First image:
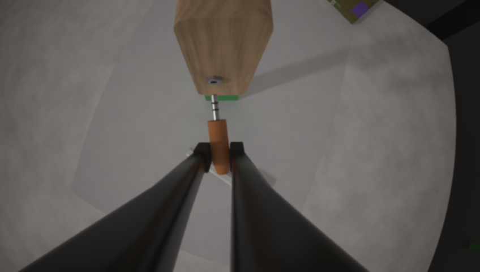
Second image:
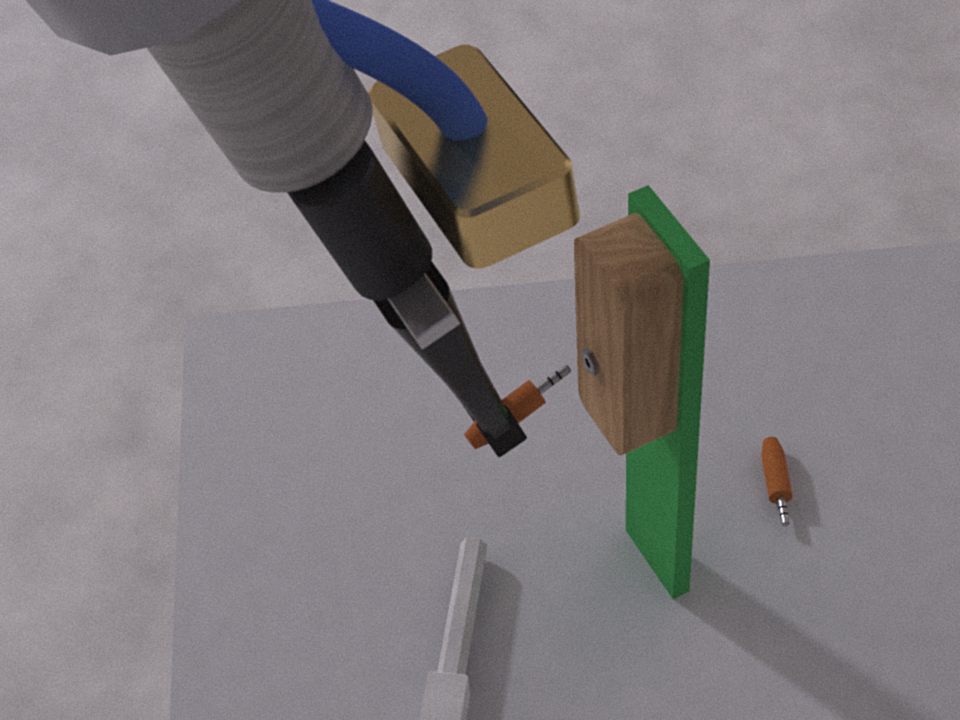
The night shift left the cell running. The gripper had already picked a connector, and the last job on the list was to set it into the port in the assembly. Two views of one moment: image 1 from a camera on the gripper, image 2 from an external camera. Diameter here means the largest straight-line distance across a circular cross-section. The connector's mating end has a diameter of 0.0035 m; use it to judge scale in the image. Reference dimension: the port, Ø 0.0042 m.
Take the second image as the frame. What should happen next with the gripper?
Tilt the connector's tail end 12.6° up in the image and 8.6° closer to the camera, pivoting on its tip. Move the connector 1.2 mm down in the image and 2.0 mm farther from the camera. Then guide it straight in.
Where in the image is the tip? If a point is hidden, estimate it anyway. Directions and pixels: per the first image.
x=213, y=94
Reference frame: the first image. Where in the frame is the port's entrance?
x=213, y=82
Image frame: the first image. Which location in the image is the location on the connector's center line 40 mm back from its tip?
x=222, y=166
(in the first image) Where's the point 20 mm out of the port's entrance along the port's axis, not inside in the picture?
x=213, y=118
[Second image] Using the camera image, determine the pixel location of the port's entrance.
x=587, y=363
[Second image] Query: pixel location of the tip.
x=569, y=367
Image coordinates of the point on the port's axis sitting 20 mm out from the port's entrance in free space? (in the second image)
x=537, y=385
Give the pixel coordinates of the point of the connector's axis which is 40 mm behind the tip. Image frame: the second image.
x=477, y=435
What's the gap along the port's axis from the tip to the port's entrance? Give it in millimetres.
7.5 mm
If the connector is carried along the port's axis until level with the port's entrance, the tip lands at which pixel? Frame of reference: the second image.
x=587, y=359
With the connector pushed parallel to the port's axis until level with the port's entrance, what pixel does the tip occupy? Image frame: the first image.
x=214, y=80
